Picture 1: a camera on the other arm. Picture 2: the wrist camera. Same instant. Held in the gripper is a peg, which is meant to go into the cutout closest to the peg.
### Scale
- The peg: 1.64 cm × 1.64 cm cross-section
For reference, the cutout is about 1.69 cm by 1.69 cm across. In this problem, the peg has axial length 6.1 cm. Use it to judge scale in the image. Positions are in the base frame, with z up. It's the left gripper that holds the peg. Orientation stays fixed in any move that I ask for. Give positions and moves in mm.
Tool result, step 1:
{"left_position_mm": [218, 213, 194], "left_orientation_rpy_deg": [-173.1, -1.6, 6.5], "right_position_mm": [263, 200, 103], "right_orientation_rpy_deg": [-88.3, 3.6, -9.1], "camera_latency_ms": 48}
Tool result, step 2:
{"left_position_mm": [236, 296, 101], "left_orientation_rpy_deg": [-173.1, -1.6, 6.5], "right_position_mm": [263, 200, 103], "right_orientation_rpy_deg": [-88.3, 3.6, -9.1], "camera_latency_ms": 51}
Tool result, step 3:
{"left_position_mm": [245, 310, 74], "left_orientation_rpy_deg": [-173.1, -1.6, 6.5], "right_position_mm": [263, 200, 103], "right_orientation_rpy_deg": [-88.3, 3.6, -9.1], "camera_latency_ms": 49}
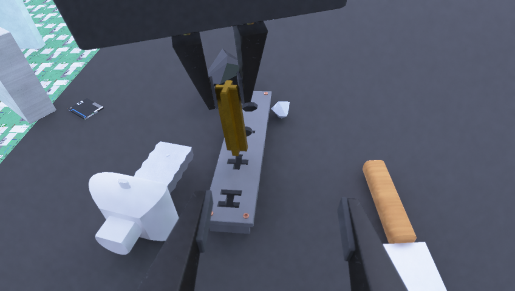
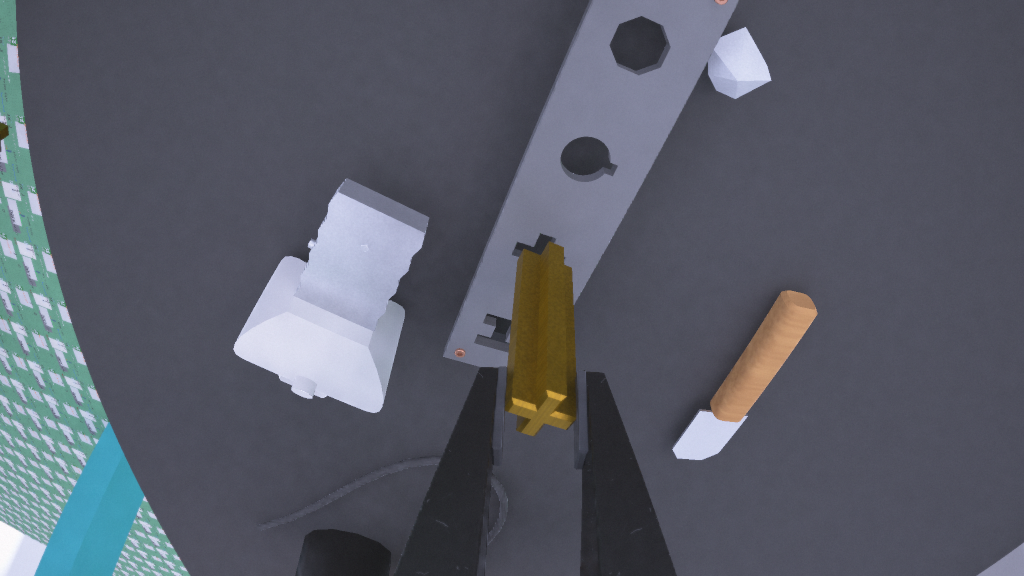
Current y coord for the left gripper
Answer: 310 mm
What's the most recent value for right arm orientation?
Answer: [-88.3, 3.6, -9.1]
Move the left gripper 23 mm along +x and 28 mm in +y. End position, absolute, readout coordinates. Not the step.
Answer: [268, 338, 74]
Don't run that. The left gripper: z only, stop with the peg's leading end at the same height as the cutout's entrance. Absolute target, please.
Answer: [245, 310, 65]
